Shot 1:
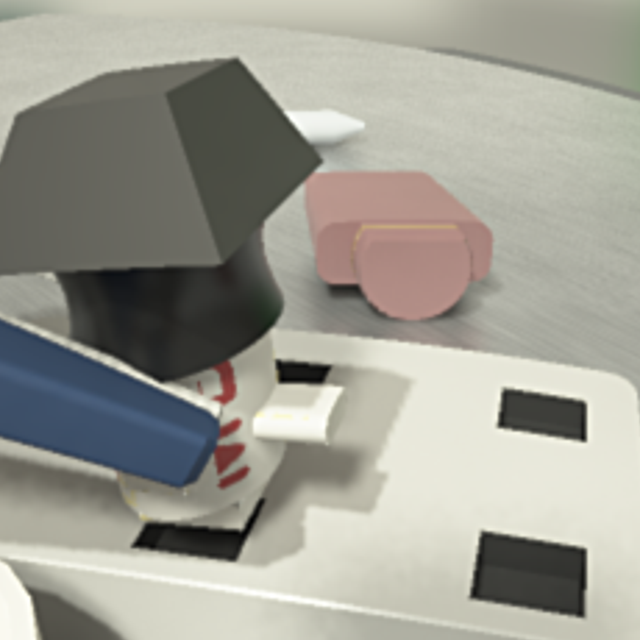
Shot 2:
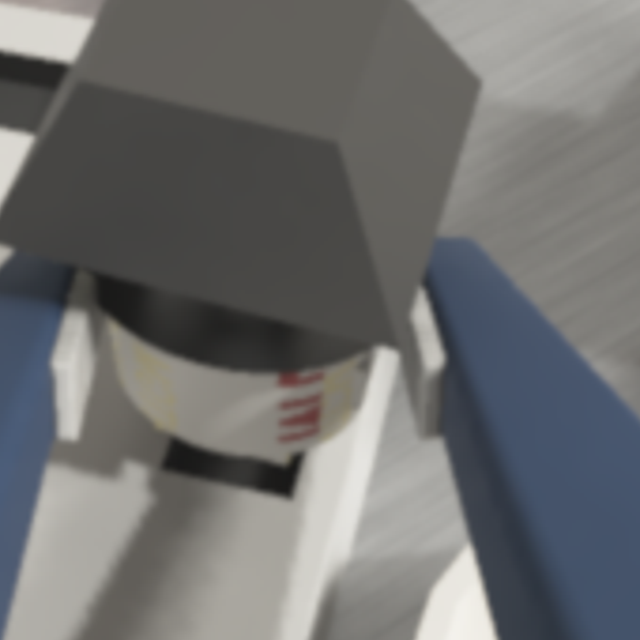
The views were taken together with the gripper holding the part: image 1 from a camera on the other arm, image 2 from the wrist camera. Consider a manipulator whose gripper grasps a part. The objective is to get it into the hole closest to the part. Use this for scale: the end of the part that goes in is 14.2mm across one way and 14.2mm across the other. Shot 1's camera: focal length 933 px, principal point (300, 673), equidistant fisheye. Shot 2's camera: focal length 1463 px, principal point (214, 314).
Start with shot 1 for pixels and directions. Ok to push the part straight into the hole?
No. Tilt the part's rear end 6 degrees right, pivoting on its lower end. Turn it 3 degrees counterclockwise, as seen from its rear end. Move the part 1.8 mm left. Then slide it straight in.
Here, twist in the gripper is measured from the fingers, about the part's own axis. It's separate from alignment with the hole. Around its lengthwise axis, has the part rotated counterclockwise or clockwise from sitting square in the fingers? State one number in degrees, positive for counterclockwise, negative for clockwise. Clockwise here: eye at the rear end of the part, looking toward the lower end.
-18
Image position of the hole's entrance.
(200, 522)
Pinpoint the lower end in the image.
(211, 494)
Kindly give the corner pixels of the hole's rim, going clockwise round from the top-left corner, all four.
(168, 486), (266, 498), (236, 562), (130, 547)
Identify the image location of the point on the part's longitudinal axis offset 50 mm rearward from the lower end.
(138, 120)
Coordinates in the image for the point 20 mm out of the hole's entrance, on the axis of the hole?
(188, 391)
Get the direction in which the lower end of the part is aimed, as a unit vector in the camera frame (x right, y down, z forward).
[0.10, 0.69, 0.71]
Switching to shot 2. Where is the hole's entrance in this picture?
(243, 429)
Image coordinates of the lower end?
(240, 393)
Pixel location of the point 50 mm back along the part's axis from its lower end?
(240, 71)
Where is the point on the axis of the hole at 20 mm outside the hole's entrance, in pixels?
(242, 313)
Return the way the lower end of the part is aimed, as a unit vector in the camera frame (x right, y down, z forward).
[0.02, 0.55, 0.84]
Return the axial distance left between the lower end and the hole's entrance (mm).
4.3 mm
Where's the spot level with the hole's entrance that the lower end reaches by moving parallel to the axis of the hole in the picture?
(241, 416)
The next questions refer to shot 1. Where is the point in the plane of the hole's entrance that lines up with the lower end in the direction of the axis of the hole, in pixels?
(213, 520)
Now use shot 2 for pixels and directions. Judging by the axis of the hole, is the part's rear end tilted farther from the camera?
No
